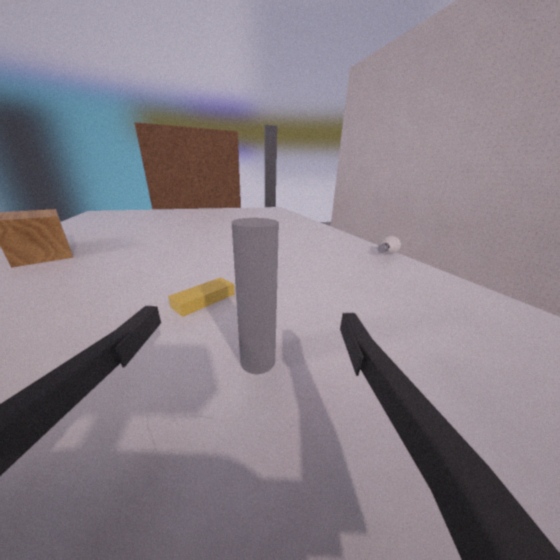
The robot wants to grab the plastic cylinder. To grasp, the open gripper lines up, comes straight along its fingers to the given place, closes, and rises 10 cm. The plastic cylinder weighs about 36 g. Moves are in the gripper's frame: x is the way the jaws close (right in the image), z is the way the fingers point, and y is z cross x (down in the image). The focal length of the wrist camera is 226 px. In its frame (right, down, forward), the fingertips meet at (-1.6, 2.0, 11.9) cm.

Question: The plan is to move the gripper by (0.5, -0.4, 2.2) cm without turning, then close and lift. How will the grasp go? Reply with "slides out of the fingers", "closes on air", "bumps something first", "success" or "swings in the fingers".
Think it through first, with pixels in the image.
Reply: Open fingertips: (185, 288) and (342, 293)
Their height above the table: 4.9 cm
Way in: clear.
The fingers overlap it by 1.9 cm from their tips.
Width at the pads: 2.3 cm
Once gripped, the pads press on it head-on.
Weight: about 36 g
Center of mass: (256, 301)
The pads can hold that.
Answer: success

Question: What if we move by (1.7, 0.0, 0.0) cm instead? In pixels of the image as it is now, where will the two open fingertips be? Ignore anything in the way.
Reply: (191, 315) and (373, 322)

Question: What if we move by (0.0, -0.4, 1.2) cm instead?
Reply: (169, 297) and (336, 303)

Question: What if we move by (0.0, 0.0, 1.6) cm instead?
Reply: (173, 299) and (334, 304)
